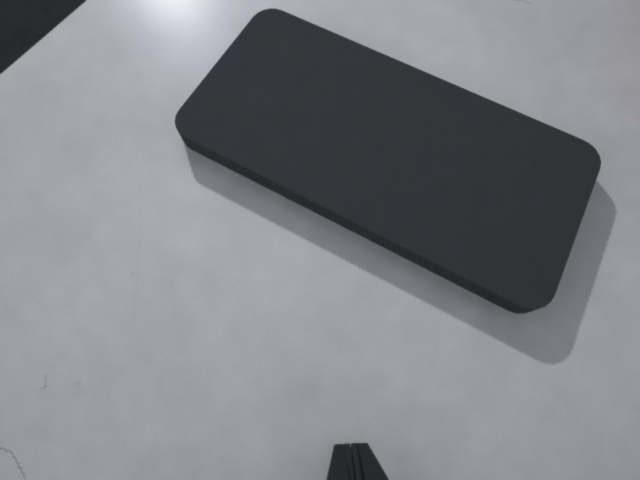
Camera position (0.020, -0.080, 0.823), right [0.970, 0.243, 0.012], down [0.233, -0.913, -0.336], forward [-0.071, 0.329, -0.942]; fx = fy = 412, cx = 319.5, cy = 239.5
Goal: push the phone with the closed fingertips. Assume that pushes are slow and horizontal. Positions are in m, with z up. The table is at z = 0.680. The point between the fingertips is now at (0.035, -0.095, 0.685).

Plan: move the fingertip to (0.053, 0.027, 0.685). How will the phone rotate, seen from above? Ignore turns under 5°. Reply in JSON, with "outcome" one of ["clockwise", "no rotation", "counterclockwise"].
{"outcome": "counterclockwise"}

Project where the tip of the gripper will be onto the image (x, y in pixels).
(462, 128)
